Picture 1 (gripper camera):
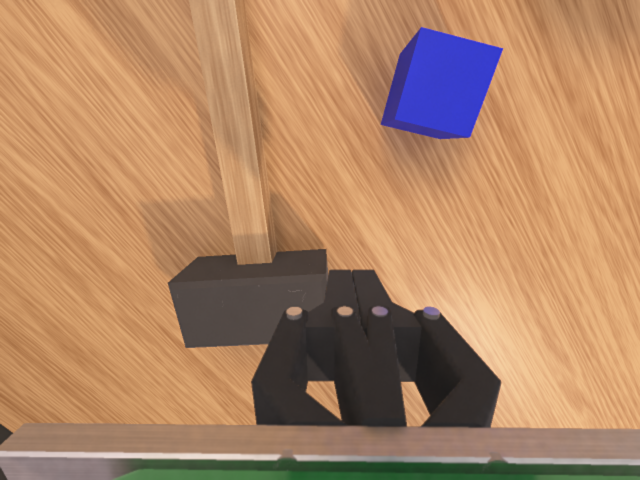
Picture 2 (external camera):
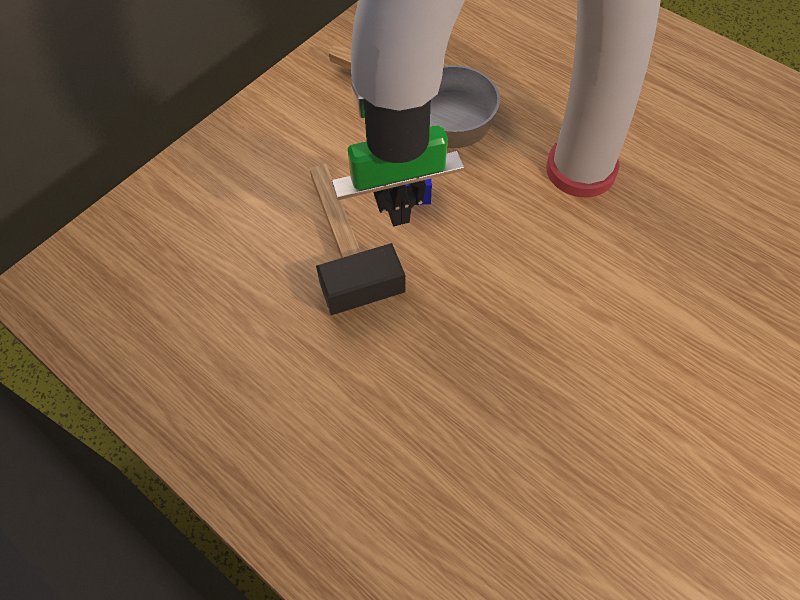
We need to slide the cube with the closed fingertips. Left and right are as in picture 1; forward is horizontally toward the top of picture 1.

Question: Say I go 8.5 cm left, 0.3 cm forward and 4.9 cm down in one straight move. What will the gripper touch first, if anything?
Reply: Nothing
